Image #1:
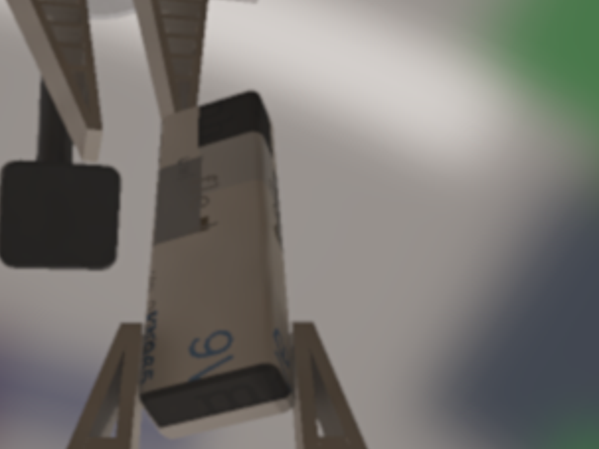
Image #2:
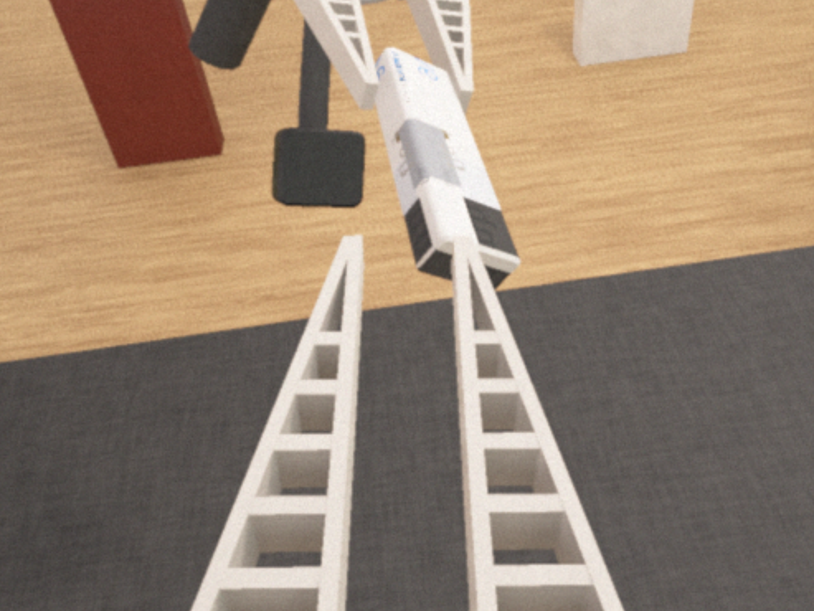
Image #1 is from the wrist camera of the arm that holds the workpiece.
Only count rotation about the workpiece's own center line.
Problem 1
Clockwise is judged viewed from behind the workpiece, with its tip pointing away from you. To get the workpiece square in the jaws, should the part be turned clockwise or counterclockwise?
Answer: Clockwise
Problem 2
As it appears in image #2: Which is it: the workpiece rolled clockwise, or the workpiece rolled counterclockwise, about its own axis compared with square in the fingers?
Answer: Clockwise
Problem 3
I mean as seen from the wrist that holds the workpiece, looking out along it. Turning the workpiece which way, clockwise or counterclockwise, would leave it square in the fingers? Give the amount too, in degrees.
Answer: Clockwise, 21°
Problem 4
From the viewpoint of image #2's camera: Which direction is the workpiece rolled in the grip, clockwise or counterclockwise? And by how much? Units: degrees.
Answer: Clockwise, 21°
